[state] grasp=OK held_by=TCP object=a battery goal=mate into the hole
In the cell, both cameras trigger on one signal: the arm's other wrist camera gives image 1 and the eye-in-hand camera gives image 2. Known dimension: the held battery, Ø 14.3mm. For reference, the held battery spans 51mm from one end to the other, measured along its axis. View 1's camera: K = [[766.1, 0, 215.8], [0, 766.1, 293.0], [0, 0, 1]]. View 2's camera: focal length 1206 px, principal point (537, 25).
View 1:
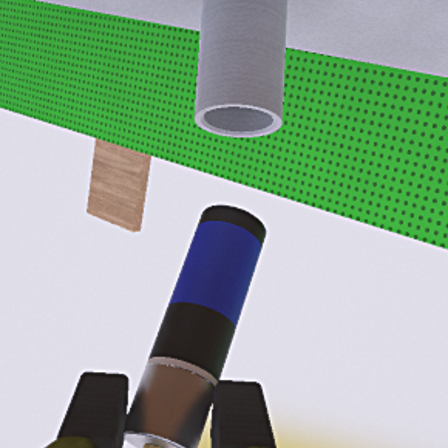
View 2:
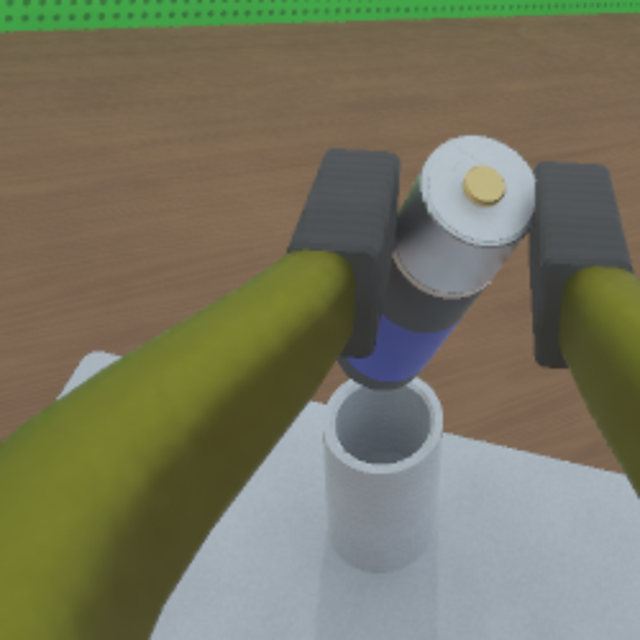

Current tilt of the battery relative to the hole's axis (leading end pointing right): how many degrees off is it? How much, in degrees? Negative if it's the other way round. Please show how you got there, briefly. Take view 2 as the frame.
Leading end at (380, 343)
50 mm back along its center line: (482, 188)
If it were straight, that would be at (382, 82)
The difference has a component of 97.7 px right
At about 8.52 px/mm, that's 97.7 / 8.52 = 11.5 mm
Its tail end leans asin(11.5 / 50) = 13° that way, so its leading end points left
So: -13
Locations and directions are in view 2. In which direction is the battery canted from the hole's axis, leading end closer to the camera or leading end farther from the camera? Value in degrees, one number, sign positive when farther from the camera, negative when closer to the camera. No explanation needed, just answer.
+17
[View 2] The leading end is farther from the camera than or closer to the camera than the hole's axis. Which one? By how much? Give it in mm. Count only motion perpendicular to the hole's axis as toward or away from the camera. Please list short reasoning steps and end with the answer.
View 2: leading end at (380, 343), hole at (383, 419)
View 1: leading end at (234, 223), hole at (238, 121)
Let g be the gap along the axis, d the offset away from view 2's camera, and s the offset to the right in view 2
s ≈ -0.5 mm
In view 2 it looks 10.6 mm out along the axis: 0.56 g + 0.83 d = 10.6
In view 1 it looks 20.9 mm out along the axis: 0.93 g + 0.37 d + 0.01 s = 20.9
Solving: g = 23.8 mm, d = -3.3 mm
So: 3.3 mm closer
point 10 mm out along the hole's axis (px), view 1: (235, 165)
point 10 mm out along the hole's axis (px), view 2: (383, 381)
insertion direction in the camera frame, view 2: [-0.08, 0.79, 0.61]
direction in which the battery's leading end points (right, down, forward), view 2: [-0.33, 0.55, 0.76]
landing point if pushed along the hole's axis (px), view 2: (380, 438)
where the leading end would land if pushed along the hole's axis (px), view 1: (240, 116)
